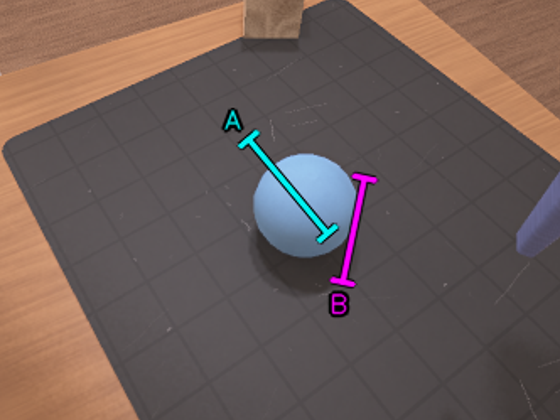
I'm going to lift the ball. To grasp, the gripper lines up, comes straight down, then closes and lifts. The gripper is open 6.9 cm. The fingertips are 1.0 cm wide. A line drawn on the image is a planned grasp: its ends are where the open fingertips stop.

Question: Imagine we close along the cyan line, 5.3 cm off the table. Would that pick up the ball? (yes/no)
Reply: no
